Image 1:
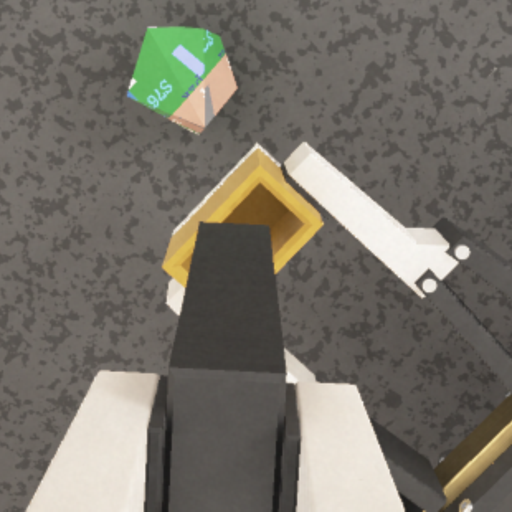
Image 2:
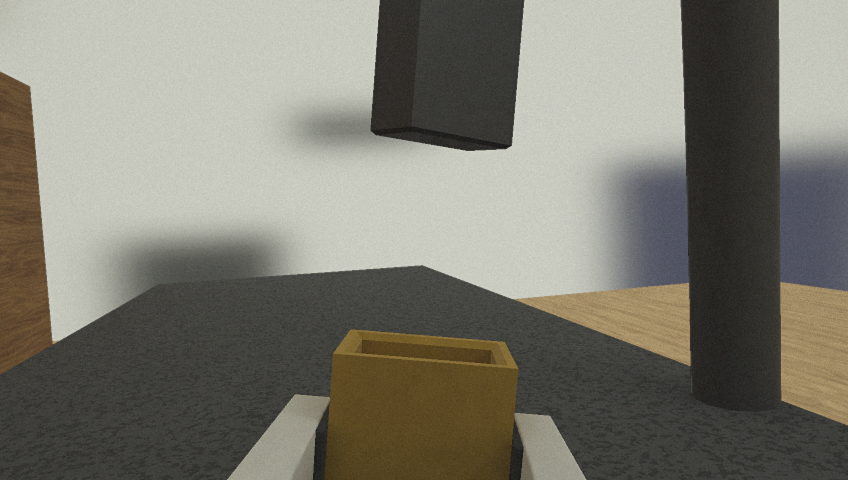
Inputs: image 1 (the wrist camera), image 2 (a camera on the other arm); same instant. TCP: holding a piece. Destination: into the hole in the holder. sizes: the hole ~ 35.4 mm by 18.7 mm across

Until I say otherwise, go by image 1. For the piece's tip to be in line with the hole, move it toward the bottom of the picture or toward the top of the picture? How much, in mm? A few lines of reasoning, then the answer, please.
Tip at (230,289), hole at (242,246)
Gap along the axis ≈ 52.6 mm
Pushed straight in, it lands at (233,237)
Its miss has a component of 8.7 px toward the top of the picture
Scale that way ≈ 3.24 px/mm
Offset = 8.7 / 3.24 = 2.7 mm
Final answer: 2.7 mm down

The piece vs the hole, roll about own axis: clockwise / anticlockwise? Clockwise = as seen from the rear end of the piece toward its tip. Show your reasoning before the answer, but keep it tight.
Across its tip, its midline runs from (200,288) to (261,291)
Matched to the hole, that would run from (208,269) to (252,309)
So it's rolled about 40° anticlockwise
Final answer: Anticlockwise

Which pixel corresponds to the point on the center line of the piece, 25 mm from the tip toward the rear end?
(229,324)

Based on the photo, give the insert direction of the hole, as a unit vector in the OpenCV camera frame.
[0.01, -0.11, 0.99]

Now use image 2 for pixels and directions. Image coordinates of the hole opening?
(426,347)

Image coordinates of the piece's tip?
(442,142)

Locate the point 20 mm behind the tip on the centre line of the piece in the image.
(449,63)

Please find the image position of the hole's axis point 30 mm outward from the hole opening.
(435,230)

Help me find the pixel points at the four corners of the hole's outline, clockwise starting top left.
(362,333), (492,344), (499,362), (352,350)

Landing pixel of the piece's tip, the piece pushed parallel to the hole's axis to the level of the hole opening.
(427,343)
